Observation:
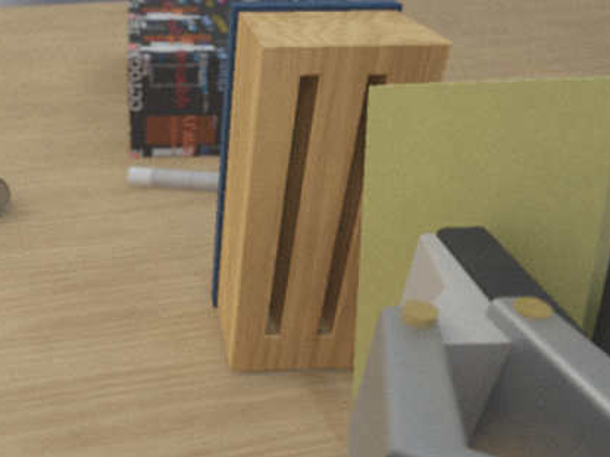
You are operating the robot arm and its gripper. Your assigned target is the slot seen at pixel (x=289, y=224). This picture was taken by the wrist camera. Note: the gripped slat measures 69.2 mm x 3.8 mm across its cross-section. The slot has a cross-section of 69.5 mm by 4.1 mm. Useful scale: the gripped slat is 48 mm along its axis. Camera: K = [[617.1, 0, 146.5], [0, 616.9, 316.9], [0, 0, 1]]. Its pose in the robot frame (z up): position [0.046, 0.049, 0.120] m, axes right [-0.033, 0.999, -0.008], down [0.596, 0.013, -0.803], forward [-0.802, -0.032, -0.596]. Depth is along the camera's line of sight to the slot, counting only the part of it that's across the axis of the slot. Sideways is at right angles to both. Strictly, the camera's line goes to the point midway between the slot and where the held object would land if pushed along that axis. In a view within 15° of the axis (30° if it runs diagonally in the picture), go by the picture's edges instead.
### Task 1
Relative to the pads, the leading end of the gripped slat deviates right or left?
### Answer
left

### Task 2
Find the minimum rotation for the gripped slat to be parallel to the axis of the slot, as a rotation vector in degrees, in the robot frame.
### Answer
[-1, 16, -24]

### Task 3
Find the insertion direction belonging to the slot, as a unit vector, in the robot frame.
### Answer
[-1.00, -0.06, 0.00]

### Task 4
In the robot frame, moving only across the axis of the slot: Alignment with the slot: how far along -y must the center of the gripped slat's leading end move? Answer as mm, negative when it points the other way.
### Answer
13.0

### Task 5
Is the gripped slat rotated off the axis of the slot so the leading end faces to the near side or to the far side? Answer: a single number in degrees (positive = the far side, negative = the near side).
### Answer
1

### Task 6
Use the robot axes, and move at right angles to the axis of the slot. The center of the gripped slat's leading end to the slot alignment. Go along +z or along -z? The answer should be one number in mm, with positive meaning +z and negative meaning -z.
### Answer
-1.9

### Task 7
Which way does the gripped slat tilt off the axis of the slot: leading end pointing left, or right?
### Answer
left

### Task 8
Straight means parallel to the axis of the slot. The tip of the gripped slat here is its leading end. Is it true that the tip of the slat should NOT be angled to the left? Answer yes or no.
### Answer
yes

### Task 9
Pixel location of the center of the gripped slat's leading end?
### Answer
(366, 253)

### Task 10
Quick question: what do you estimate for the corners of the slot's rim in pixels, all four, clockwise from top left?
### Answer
(300, 76), (320, 76), (280, 336), (265, 336)

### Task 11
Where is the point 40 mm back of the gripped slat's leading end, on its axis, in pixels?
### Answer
(542, 304)

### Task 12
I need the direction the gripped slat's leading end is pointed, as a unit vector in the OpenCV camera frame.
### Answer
[-0.42, -0.30, 0.86]

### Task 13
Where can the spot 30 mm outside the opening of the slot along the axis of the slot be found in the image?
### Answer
(319, 294)

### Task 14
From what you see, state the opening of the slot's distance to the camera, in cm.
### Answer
15.6 cm

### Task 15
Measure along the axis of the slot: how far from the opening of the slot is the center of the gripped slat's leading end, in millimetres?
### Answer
17.5 mm

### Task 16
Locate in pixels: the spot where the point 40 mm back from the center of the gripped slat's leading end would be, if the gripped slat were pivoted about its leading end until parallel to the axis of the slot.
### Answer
(439, 376)
